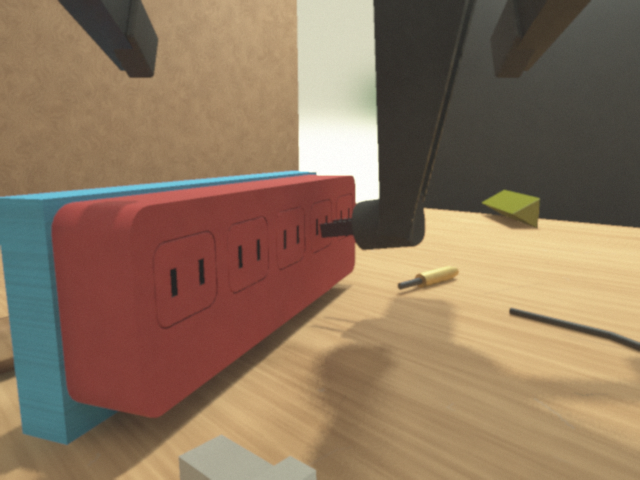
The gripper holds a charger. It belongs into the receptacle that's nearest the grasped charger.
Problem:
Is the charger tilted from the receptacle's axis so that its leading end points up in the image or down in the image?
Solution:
Down
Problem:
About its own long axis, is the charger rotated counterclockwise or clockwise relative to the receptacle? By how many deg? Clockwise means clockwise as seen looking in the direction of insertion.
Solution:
0.0 deg
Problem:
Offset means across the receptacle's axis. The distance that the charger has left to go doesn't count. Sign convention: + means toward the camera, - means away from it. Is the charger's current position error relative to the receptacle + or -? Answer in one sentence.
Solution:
The error is +.
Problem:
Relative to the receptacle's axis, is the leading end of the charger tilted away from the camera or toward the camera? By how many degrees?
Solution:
7.9 deg away
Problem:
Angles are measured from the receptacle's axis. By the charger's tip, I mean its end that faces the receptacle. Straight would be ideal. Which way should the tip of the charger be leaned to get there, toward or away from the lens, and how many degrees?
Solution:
Toward the lens, 7.9°
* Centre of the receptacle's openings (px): (322, 225)
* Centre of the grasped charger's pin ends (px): (327, 228)
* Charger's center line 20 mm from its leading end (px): (368, 224)
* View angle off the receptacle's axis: 69.6 deg
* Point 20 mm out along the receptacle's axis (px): (363, 227)
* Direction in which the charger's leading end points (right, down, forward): [-0.88, 0.08, 0.47]
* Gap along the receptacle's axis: 5.1 mm
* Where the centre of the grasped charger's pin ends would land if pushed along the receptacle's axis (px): (316, 228)
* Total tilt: 10.9 deg
